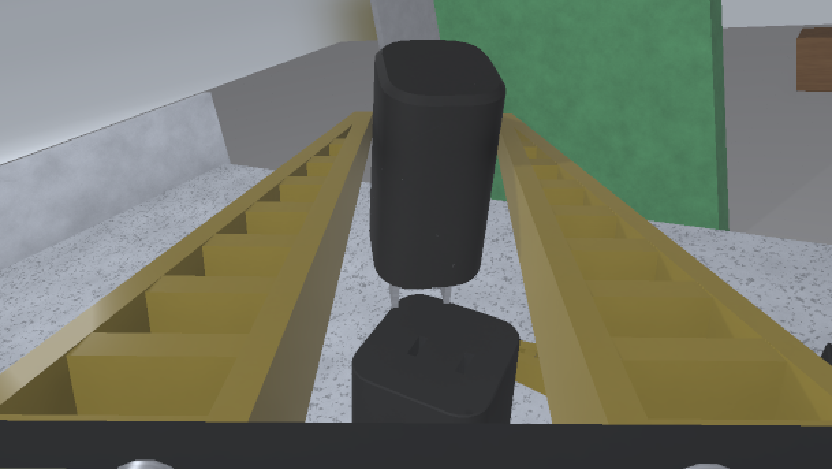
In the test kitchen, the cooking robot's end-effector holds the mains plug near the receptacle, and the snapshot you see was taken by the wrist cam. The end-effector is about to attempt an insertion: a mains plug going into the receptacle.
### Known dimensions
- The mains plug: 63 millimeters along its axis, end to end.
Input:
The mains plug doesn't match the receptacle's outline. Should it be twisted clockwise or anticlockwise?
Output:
clockwise

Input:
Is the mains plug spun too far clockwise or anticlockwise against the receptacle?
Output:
anticlockwise

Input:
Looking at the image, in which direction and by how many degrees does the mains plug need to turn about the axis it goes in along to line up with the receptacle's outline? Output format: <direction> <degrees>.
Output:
clockwise 35

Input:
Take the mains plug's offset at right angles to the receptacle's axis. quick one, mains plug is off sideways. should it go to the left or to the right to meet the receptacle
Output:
to the right

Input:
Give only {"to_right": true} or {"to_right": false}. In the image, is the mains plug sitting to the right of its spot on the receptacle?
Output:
{"to_right": false}

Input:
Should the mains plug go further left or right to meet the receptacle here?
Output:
right

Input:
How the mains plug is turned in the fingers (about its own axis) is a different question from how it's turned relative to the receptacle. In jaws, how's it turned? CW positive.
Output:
-11°

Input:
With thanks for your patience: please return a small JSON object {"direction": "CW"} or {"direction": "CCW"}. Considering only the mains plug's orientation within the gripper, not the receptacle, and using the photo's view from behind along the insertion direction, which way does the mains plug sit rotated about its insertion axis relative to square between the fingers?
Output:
{"direction": "CCW"}

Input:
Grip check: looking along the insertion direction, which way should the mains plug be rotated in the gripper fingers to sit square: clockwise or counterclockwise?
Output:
Clockwise

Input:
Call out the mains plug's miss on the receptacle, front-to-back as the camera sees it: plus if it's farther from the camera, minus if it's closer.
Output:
+5.9 mm

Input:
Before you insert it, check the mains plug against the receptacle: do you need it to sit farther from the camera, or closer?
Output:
Closer

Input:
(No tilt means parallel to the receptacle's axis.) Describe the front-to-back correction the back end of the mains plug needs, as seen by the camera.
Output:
Leaning away from the camera

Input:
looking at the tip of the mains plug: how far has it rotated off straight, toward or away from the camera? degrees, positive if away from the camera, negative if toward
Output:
+7°

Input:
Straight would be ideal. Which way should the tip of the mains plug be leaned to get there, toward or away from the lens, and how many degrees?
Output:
Toward the lens, 7°

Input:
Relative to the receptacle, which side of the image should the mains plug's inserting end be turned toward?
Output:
Right
